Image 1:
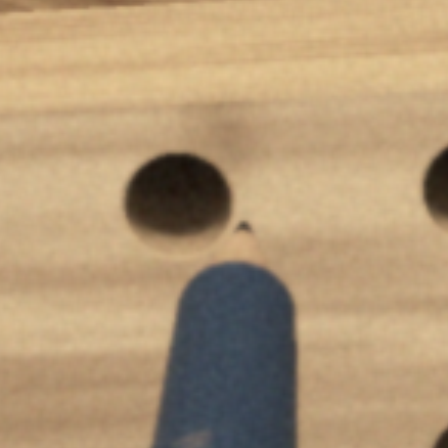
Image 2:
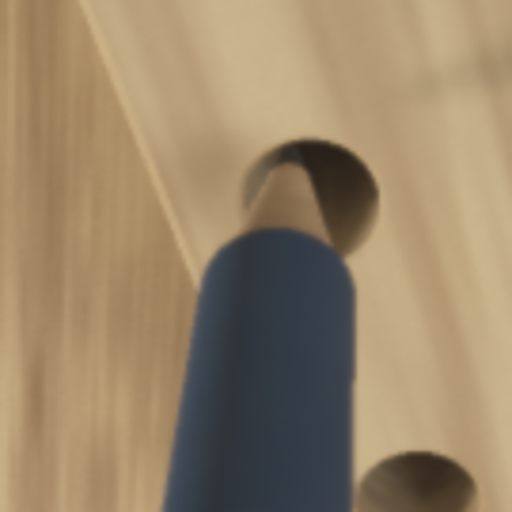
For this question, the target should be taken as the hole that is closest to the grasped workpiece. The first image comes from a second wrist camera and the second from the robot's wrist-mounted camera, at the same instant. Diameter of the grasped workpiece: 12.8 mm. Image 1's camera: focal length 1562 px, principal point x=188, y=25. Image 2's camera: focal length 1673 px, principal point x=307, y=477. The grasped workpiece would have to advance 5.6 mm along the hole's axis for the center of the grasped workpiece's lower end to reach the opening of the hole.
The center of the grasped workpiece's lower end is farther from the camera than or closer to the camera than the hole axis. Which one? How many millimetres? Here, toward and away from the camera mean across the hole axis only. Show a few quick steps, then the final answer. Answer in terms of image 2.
Image 2: leading end at x=291, y=150, hole at x=311, y=205
Image 1: leading end at x=244, y=225, hole at x=178, y=205
Let g be the gap along the axis, d the offset away from image 2's camera, and s the offset to the right in image 2
s ≈ -2.5 mm
In image 2 it looks -5.0 mm out along the axis: 0.41 g + 0.91 d + 0.02 s = -5.0
In image 1 it looks 1.7 mm out along the axis: 0.34 g - 0.26 d + 0.9 s = 1.7
Solving: g = 5.5 mm, d = -7.9 mm
Final answer: Closer, 7.9 mm
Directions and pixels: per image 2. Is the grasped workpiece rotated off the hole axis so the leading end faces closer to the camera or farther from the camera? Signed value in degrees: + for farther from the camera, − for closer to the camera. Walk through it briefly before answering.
If it were straight, the grasped workpiece would be seen about 22° from end-on
It's seen about 25° from end-on
Its back end leans 25 - 22 = 3° farther from the camera, so its leading end points closer to the camera
Final answer: -3
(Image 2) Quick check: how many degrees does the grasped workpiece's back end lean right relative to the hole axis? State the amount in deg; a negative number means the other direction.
+1
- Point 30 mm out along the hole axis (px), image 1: x=170, y=300
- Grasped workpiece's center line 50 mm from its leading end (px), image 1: x=227, y=414
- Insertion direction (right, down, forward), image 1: [0.02, -0.23, 0.97]
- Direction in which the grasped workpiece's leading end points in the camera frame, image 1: [0.07, -0.22, 0.97]
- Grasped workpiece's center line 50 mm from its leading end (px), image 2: x=263, y=454
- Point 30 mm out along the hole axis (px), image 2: x=298, y=351
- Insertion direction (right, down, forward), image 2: [0.04, -0.55, 0.83]
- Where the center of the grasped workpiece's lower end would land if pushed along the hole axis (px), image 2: x=294, y=128
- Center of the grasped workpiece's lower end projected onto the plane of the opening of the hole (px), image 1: x=243, y=209
